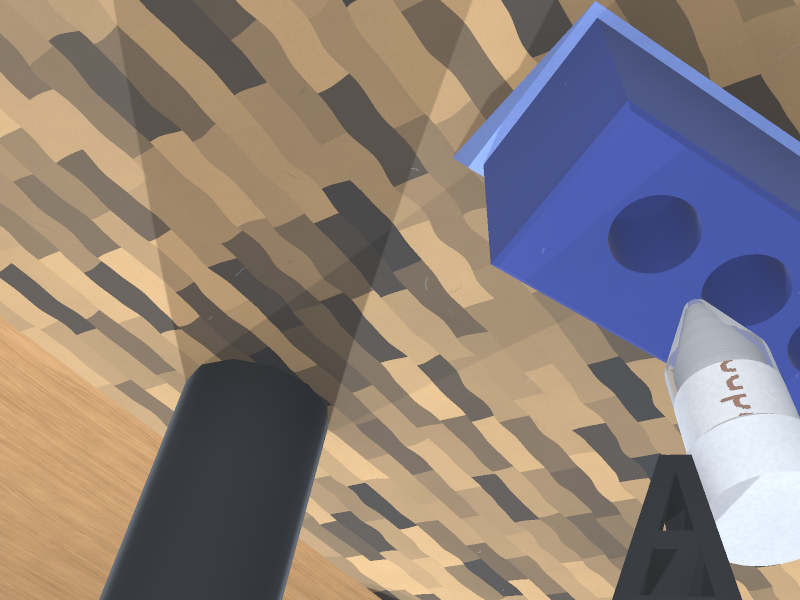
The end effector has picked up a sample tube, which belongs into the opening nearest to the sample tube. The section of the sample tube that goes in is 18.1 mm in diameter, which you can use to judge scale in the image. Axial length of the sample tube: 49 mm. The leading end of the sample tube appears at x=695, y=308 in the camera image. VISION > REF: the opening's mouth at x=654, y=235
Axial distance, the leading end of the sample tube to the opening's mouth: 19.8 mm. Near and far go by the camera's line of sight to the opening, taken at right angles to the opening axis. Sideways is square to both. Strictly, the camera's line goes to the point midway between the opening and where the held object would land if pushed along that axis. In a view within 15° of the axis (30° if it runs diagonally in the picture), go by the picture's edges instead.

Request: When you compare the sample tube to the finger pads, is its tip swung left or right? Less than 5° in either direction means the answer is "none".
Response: none
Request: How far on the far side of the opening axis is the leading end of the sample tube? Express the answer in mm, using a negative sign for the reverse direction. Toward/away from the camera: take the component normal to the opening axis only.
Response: 5
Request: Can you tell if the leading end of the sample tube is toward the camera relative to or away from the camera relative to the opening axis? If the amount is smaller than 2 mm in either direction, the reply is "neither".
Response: Away
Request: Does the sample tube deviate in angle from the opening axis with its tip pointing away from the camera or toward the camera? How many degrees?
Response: 3° toward
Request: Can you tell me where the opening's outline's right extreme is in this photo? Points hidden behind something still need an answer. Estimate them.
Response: x=700, y=219
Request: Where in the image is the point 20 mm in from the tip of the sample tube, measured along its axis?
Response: x=723, y=382
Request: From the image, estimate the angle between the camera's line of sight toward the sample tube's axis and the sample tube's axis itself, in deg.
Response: 42
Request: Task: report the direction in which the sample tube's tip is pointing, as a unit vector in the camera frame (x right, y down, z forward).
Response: [0.01, -0.62, 0.78]
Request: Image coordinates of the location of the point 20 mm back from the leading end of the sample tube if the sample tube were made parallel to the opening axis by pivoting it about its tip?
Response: x=721, y=378
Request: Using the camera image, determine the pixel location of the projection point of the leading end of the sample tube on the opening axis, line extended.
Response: x=674, y=292
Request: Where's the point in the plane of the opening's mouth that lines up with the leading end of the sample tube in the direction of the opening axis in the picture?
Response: x=675, y=250
